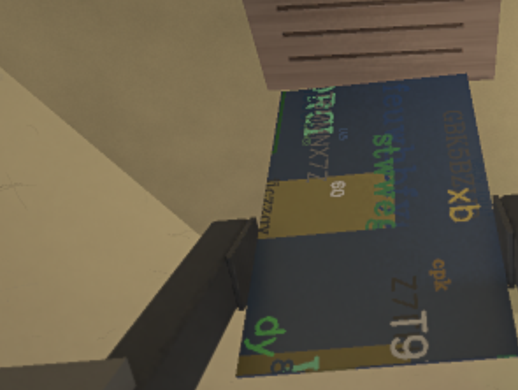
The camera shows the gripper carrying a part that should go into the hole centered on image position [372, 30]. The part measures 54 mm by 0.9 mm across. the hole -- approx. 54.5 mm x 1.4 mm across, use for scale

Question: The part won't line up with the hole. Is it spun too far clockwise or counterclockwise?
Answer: It's spun 2° too far counterclockwise.
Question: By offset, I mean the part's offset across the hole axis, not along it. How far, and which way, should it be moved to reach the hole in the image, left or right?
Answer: 1.1 mm left
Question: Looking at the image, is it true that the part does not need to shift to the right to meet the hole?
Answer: Yes
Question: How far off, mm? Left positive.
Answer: -1.1 mm
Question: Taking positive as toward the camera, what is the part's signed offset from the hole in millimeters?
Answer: -6.3 mm
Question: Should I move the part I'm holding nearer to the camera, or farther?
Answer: I should move it nearer.
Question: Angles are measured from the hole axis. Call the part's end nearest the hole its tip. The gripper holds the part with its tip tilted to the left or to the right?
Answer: The tip is tilted to the left.
